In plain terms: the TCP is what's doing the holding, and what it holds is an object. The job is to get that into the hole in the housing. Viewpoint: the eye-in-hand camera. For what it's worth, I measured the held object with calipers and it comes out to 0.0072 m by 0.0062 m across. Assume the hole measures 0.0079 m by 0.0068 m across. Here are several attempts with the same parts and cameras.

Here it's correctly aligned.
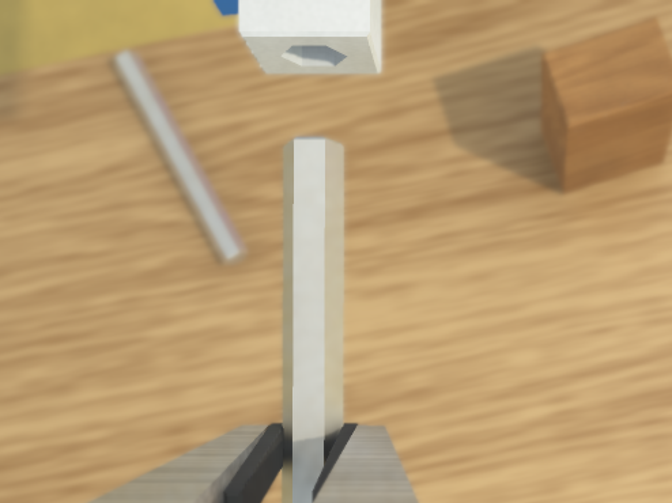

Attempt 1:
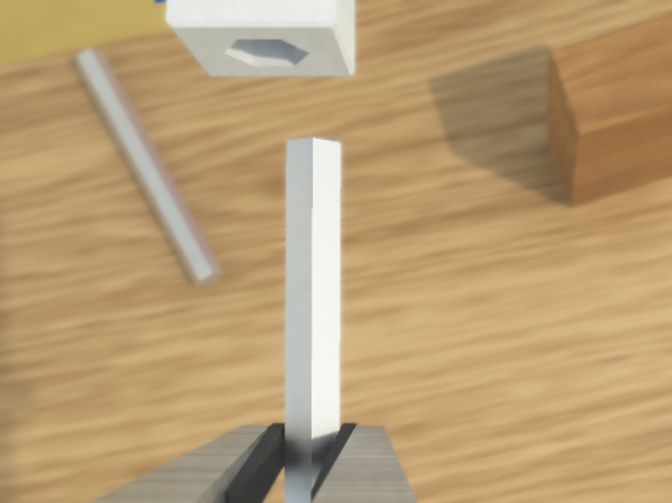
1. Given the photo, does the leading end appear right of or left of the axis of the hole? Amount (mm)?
right, 4.8 mm
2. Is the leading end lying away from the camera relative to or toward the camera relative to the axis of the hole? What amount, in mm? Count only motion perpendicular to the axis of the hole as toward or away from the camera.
away, 25.6 mm
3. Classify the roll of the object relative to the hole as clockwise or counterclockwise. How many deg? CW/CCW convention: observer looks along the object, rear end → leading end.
counterclockwise, 23.0 degrees
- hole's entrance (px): [267, 53]
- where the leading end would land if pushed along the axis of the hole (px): [314, 131]

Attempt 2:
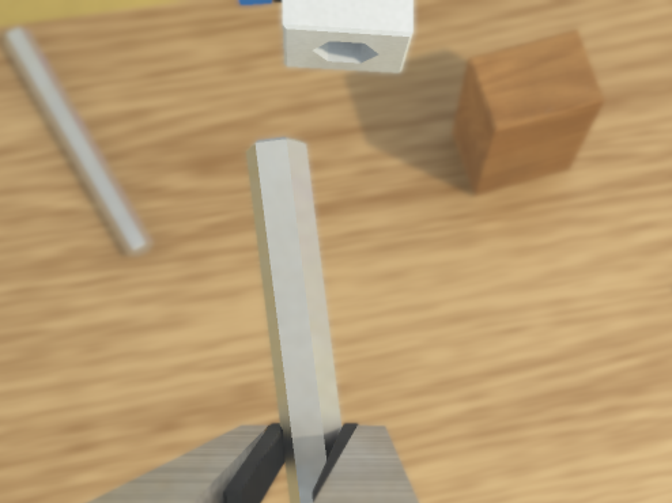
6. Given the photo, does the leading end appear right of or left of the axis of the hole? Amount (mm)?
left, 8.1 mm
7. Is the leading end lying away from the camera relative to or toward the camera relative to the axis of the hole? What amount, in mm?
toward, 0.2 mm
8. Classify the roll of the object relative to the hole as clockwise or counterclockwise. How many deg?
counterclockwise, 10.0 degrees
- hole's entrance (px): [345, 52]
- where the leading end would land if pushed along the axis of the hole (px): [275, 48]

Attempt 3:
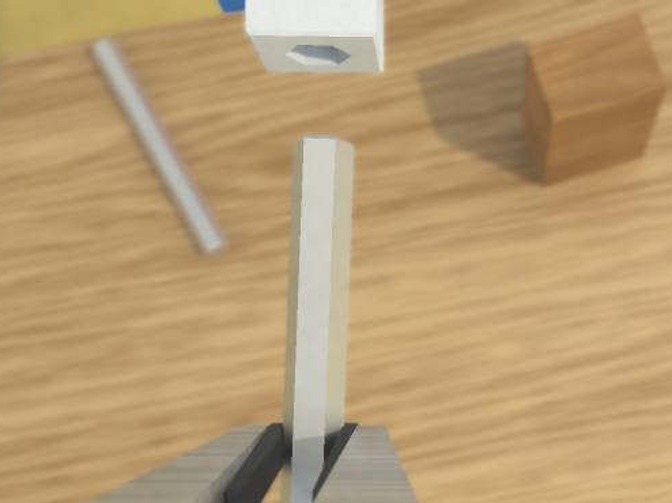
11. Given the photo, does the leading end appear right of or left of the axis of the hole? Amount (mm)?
right, 0.7 mm
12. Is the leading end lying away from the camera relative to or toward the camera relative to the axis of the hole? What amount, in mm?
toward, 1.9 mm
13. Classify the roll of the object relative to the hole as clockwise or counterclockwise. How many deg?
counterclockwise, 1.9 degrees
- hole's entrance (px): [318, 55]
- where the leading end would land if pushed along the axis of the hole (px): [324, 50]

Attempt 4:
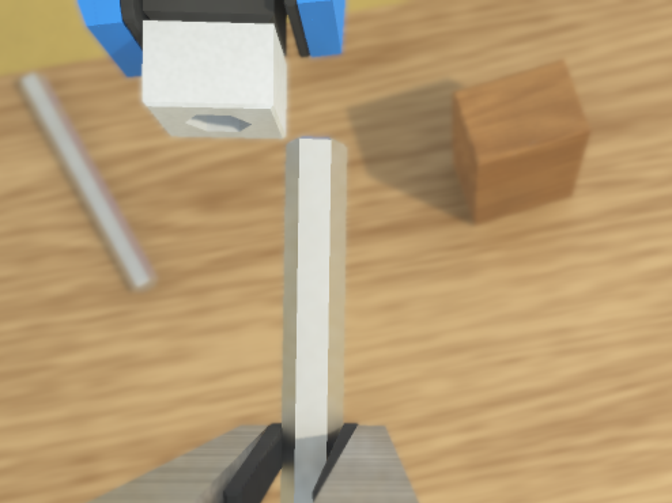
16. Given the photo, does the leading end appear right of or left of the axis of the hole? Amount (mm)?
right, 11.4 mm
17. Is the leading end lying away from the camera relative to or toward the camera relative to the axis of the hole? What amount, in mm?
toward, 4.6 mm
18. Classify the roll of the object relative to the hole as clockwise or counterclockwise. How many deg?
clockwise, 2.1 degrees
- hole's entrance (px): [218, 123]
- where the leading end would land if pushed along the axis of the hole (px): [316, 118]

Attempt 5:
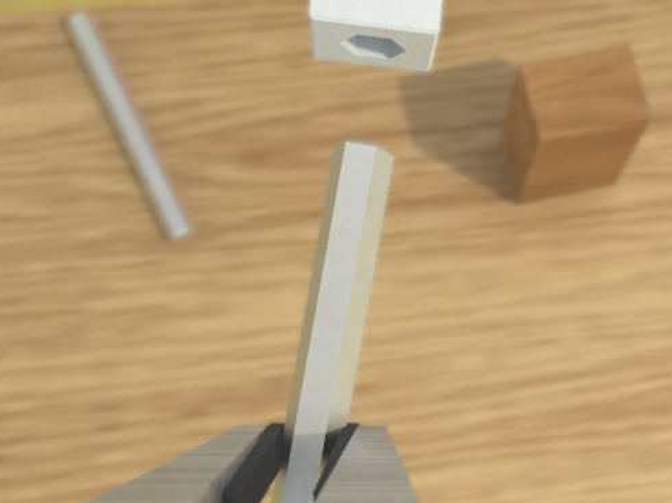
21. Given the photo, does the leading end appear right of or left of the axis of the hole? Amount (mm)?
left, 0.1 mm
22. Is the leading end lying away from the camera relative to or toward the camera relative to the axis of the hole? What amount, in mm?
0.0 mm
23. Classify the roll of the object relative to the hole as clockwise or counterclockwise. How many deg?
counterclockwise, 7.4 degrees
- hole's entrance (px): [373, 47]
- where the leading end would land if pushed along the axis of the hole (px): [372, 47]

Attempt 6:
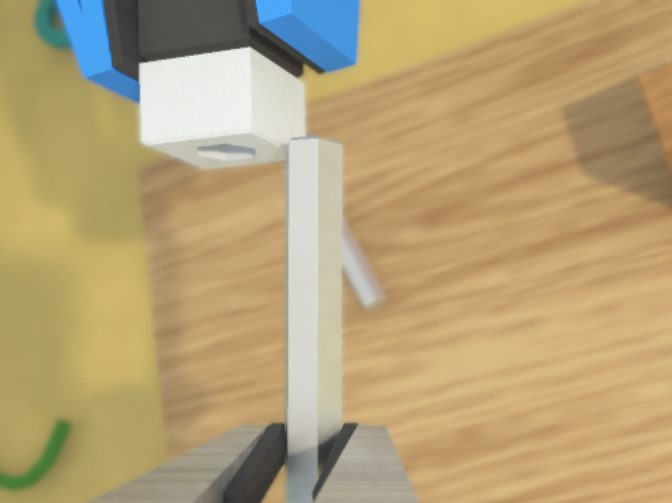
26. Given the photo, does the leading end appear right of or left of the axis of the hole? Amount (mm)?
right, 10.2 mm
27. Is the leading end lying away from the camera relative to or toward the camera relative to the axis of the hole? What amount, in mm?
toward, 6.1 mm
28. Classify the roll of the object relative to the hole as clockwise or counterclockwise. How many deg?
clockwise, 5.0 degrees
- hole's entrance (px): [226, 152]
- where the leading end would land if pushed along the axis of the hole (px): [313, 140]

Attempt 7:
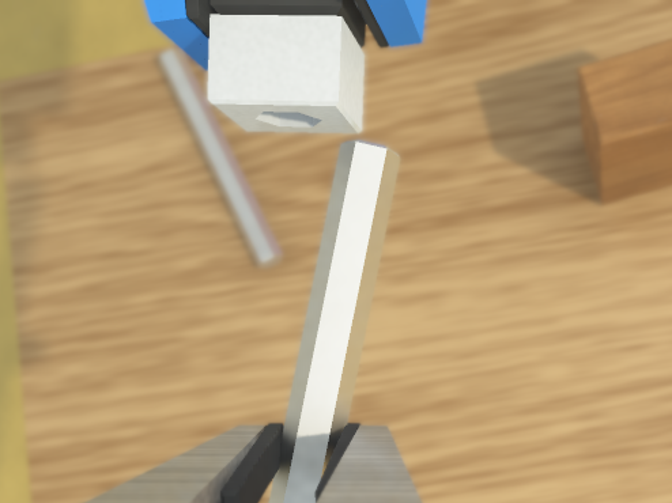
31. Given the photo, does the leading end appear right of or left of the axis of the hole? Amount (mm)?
right, 9.6 mm
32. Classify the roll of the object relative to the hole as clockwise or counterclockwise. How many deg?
clockwise, 11.8 degrees
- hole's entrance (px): [288, 119]
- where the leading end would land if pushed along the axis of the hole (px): [372, 125]
